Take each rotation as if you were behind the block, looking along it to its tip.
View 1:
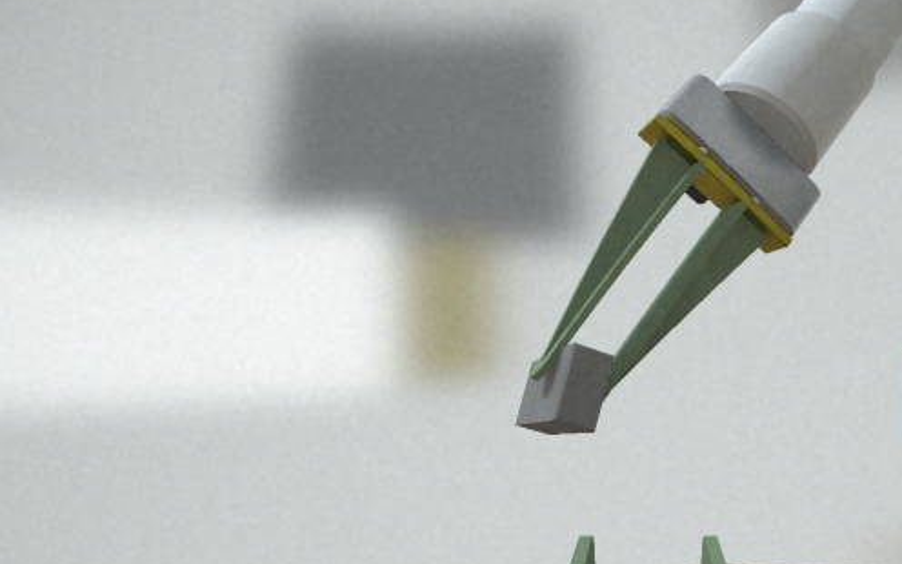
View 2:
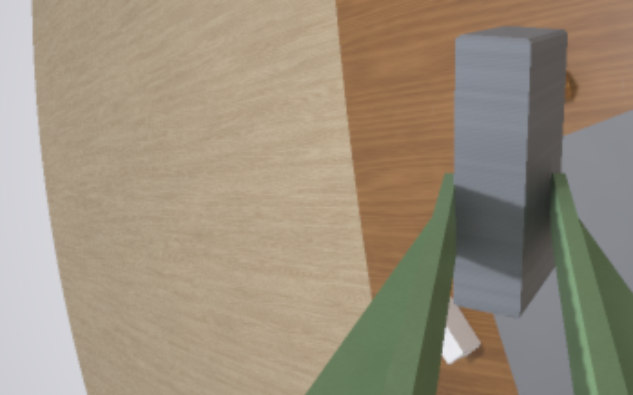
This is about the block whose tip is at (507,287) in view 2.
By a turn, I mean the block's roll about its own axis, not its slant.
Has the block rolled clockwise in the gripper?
yes

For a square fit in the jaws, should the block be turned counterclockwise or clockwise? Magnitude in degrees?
19.8° counterclockwise
